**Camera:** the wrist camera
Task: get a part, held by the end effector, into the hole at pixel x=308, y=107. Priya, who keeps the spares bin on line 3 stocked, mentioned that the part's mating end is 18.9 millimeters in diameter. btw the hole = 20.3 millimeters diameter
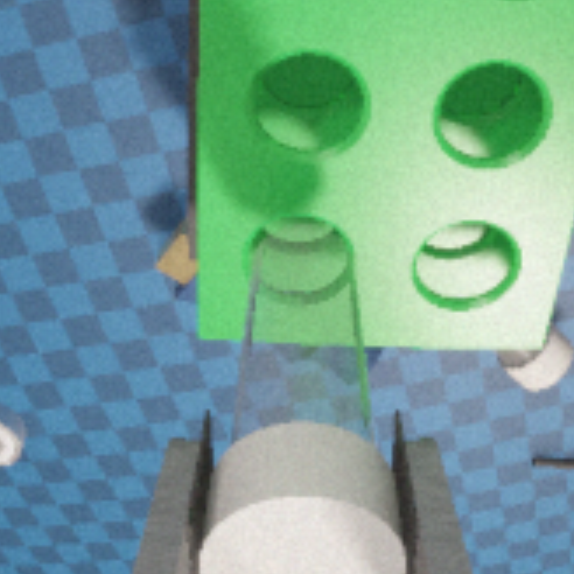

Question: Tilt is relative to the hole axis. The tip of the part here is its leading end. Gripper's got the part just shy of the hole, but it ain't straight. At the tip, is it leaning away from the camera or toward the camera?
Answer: Away
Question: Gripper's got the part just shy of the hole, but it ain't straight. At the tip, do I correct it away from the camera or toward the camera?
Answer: Toward
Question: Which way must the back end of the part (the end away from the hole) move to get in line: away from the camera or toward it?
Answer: Away from the camera
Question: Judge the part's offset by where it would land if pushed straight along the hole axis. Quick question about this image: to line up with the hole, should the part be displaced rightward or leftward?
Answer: It should be displaced rightward.
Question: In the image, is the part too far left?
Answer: Yes
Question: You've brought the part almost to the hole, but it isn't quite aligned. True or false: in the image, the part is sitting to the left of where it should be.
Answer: True
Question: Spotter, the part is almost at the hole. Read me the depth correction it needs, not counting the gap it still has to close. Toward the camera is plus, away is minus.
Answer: +27 mm
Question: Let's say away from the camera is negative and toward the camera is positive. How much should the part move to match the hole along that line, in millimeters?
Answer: +27 mm
